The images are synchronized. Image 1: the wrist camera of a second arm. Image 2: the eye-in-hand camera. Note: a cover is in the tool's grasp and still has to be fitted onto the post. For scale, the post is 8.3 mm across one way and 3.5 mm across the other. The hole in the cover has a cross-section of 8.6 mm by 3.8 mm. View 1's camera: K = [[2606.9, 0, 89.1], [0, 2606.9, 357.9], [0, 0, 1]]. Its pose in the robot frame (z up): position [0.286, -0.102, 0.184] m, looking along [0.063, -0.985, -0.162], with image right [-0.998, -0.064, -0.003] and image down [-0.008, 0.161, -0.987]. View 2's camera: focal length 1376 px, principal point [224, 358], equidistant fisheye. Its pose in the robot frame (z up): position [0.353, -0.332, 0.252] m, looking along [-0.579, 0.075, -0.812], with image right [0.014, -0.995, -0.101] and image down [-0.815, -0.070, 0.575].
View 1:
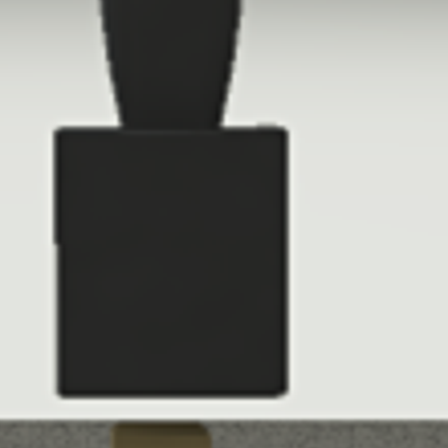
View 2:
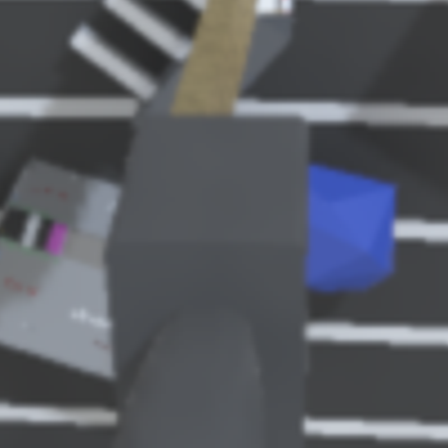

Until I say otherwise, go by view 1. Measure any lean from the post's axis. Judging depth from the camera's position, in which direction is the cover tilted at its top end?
Away from the camera's position

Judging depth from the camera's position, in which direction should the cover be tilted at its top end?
Toward the camera's position

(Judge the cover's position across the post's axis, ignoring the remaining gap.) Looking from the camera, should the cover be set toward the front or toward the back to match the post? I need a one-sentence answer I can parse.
It should be set toward the front.

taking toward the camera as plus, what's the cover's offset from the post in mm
-4 mm

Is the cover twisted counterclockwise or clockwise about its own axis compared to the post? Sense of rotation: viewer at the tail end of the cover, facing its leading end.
Clockwise

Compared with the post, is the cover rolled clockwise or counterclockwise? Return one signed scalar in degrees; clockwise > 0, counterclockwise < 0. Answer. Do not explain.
5

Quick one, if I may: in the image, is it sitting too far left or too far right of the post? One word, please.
right

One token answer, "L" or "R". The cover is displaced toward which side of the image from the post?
R
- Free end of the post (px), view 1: [159, 421]
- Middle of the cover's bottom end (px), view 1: [171, 387]
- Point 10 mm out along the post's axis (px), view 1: [160, 303]
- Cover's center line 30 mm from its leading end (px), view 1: [170, 33]
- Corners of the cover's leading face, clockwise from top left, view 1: [60, 376], [281, 375], [289, 398], [54, 398]
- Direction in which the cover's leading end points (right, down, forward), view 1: [0.00, 0.99, 0.12]
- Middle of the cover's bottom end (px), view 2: [225, 212]
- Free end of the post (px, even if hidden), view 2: [183, 189]
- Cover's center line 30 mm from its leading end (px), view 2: [199, 418]
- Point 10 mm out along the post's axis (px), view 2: [168, 245]
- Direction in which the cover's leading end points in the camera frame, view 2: [0.06, -0.57, 0.82]
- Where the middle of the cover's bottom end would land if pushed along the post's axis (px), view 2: [228, 200]
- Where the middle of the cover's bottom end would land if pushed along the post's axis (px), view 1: [171, 412]
